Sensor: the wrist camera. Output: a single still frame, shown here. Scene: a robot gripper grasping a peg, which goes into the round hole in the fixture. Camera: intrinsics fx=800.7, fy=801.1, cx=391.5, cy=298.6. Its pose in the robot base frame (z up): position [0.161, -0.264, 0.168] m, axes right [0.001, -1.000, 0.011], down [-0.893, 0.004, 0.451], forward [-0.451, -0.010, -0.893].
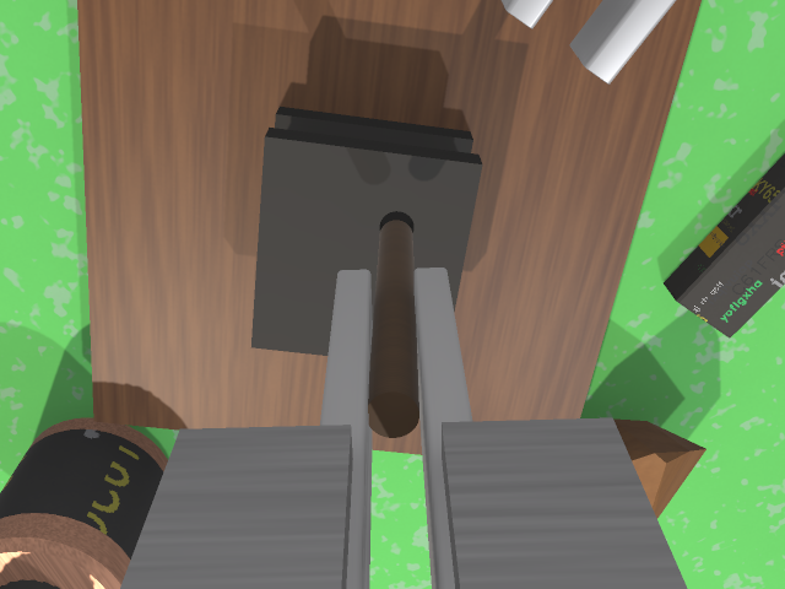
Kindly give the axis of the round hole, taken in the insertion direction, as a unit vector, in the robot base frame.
[0.00, 0.00, -1.00]
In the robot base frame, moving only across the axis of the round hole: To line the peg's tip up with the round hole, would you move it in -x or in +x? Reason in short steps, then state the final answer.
Move right ≈ 0.2 mm, along [0.04, -1.00, 0.00]
Move away from the camera ≈ 2.9 mm, along [-1.00, -0.04, 0.00]
x: 0.2 × 0.04 + 2.9 × -1.0 = -2.9 mm
Final answer: -x
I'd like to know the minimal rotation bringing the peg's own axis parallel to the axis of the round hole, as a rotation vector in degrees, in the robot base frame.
[1, -3, 0]
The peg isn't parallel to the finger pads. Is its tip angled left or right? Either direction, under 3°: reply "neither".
neither
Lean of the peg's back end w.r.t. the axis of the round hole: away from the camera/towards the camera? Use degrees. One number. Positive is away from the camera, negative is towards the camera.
-3
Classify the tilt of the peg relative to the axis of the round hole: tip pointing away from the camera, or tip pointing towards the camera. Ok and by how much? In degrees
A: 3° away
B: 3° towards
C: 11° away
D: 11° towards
A
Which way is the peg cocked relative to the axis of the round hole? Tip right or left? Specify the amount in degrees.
right, 1°
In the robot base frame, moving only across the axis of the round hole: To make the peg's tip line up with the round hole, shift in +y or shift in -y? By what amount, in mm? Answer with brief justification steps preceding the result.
Move right ≈ 0.2 mm, along [0.04, -1.00, 0.00]
Move away from the camera ≈ 2.9 mm, along [-1.00, -0.04, 0.00]
y: 0.2 × -1.0 + 2.9 × -0.04 = -0.3 mm
Final answer: -y, 0.3 mm
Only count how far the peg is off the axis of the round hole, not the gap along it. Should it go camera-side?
No.
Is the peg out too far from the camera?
No
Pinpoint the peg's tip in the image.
(396, 235)
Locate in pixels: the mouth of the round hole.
(396, 227)
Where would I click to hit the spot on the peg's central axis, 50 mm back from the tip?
(393, 391)
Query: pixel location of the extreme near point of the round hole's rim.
(396, 211)
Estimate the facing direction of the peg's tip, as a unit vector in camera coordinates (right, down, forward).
[0.01, -0.40, 0.92]
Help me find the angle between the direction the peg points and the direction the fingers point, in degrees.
4°
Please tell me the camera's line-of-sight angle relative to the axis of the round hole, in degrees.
22°
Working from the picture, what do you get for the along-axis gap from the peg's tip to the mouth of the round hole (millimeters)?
10.9 mm
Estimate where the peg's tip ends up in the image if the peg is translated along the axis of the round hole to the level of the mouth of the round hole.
(395, 212)
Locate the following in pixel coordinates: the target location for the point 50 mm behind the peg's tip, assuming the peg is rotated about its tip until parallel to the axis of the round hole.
(403, 413)
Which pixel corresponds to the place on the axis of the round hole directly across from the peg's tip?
(398, 252)
